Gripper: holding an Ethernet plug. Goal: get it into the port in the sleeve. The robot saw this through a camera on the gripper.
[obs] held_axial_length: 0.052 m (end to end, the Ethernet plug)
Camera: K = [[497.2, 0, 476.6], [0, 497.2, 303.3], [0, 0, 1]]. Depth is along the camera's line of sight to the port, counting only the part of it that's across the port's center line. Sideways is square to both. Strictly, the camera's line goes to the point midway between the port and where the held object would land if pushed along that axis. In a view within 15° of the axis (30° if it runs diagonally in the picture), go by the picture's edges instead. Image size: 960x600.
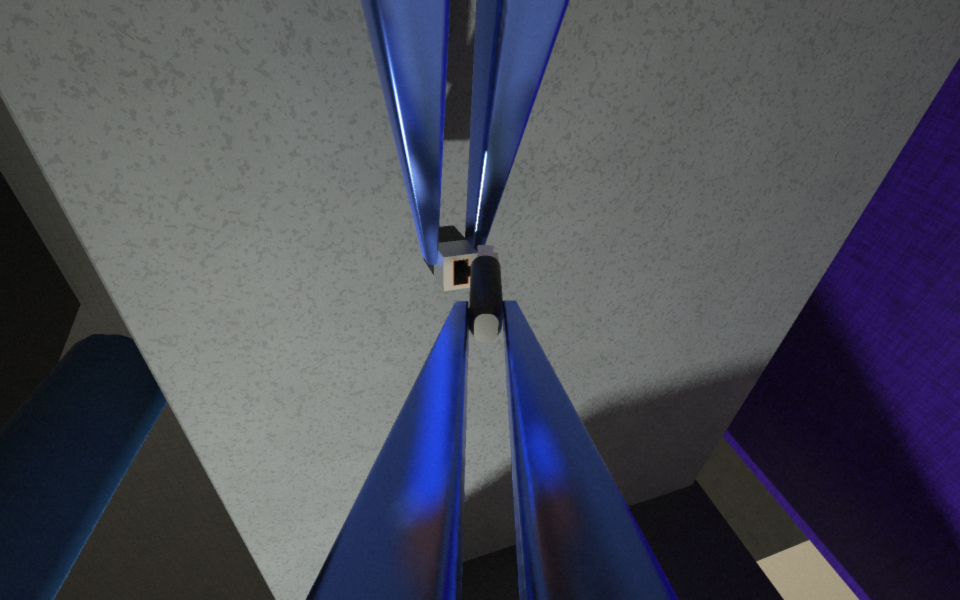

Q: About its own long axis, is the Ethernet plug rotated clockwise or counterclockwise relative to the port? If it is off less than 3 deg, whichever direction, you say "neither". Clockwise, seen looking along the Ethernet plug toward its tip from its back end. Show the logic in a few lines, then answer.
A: Across its tip, its midline runs from [474, 256] to [495, 257]
Matched to the port, that would run from [474, 256] to [495, 257]
So it's rolled about 0°
Answer: neither
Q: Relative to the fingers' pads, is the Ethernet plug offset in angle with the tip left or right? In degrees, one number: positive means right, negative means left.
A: 0
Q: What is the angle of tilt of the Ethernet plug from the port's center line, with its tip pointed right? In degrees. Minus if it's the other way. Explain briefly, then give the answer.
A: Tip at [484, 256]
50 mm back along its center line: [485, 324]
If it were straight, that would be at [535, 312]
The difference has a component of 45.5 px left
At about 2.87 px/mm, that's 45.5 / 2.87 = 15.9 mm
Its back end leans asin(15.9 / 50) = 19° that way, so its tip points right
Answer: 19
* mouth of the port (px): [460, 272]
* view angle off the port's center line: 31 deg
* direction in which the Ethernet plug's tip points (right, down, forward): [0.01, -0.55, 0.83]
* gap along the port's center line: 2.2 mm
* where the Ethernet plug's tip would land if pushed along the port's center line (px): [483, 254]
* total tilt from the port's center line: 21 deg
